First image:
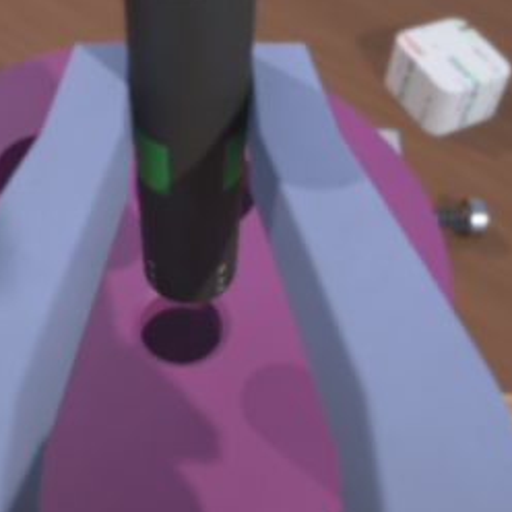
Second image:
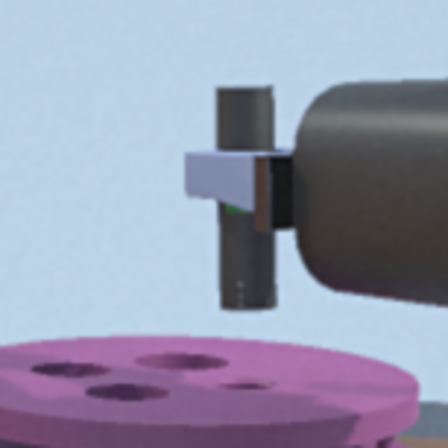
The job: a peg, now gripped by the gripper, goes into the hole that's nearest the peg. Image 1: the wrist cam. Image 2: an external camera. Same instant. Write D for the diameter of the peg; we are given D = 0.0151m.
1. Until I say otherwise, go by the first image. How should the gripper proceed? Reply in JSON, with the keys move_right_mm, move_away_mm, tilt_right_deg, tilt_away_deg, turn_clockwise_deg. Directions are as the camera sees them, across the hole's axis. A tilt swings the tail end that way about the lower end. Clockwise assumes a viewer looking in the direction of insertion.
{"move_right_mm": -1.1, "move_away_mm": 0.0, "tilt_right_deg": 2, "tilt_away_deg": -3, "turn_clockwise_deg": 0}
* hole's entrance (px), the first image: (181, 322)
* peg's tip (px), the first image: (189, 265)
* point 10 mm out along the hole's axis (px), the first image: (182, 295)
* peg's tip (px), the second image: (248, 308)
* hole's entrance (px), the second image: (242, 383)
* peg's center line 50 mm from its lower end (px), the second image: (244, 111)
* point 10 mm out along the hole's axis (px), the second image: (243, 345)
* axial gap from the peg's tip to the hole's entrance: 20 mm
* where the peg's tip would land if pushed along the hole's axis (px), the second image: (246, 382)
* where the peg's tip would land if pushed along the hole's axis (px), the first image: (186, 322)
